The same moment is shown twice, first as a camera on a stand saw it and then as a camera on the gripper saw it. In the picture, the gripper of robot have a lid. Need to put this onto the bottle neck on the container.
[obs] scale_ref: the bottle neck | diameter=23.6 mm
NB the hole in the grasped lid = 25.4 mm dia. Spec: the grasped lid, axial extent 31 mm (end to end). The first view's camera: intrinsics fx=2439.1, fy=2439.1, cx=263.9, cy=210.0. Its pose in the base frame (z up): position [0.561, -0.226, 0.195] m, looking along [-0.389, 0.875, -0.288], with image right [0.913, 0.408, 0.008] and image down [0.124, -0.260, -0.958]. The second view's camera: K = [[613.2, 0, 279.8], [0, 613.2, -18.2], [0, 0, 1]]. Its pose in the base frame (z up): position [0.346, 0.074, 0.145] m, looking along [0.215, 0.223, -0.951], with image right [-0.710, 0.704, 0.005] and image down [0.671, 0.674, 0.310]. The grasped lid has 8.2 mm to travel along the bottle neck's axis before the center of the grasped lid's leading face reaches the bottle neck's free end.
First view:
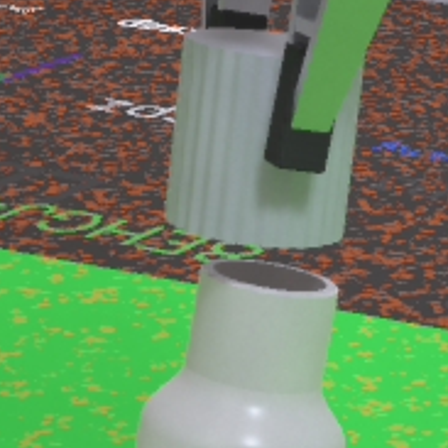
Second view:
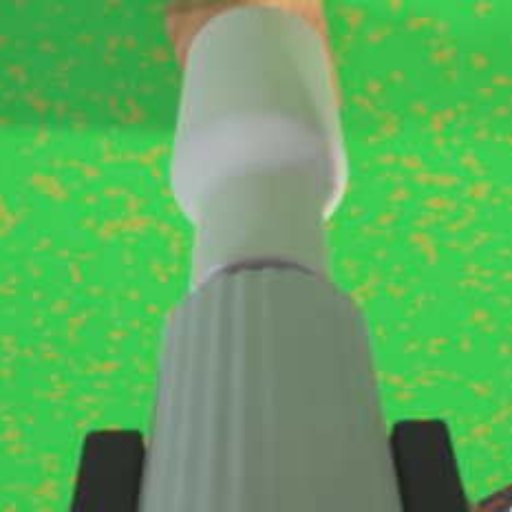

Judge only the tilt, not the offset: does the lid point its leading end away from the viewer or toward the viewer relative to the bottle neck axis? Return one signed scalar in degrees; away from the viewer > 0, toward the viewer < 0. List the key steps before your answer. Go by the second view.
Leading end at x=265, y=339
20 mm back along its center line: x=269, y=503
If it were straight, that would be at x=269, y=508
The difference has a component of 4.7 px toward the viewer
At about 3.98 px/mm, that's 4.7 / 3.98 = 1.2 mm
Its rear end leans asin(1.2 / 20) = 3° that way, so its leading end points away from the viewer
Final answer: 3

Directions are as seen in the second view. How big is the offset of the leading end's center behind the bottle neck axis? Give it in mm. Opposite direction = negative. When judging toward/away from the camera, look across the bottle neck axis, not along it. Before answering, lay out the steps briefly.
The second view: leading end at x=265, y=339, bottle neck at x=262, y=305
The first view: leading end at x=253, y=225, bottle neck at x=269, y=276
Let g be the gap along the axis, d the offset away from the second view's camera, and s the offset to the right in the second view
s ≈ 0.4 mm
In the second view it looks 4.5 mm out along the axis: 0.83 g + 0.55 d = 4.5
In the first view it looks -4.1 mm across the axis (right is positive): 0.91 d - 0.41 s = -4.1
Solving: g = 8.3 mm, d = -4.3 mm
Final answer: -4.3

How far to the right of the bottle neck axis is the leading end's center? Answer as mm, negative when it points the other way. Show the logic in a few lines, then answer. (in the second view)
Leading end at x=265, y=339, bottle neck at x=262, y=305
Gap along the axis ≈ 8.2 mm
Pushed straight on, it lands at x=264, y=288
Its miss has a component of 2.8 px to the right
Scale that way ≈ 6.28 px/mm
Offset = 2.8 / 6.28 = 0.4 mm
Final answer: 0.4

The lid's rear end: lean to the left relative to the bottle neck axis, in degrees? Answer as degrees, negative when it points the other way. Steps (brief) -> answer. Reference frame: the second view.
Leading end at x=265, y=339
20 mm back along its center line: x=269, y=503
If it were straight, that would be at x=269, y=508
The difference has a component of 0.1 px to the left
At about 8.57 px/mm, that's 0.1 / 8.57 = 0.0 mm
Its rear end leans asin(0.0 / 20) = 0° that way
Final answer: 0
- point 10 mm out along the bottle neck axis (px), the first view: x=279, y=218
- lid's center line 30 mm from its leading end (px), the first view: x=274, y=48
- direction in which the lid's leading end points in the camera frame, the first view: [-0.11, 0.97, 0.21]
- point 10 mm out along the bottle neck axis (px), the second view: x=263, y=369
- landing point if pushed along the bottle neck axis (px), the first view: x=245, y=273

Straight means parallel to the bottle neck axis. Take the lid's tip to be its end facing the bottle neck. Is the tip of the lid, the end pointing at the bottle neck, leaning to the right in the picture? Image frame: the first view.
Yes
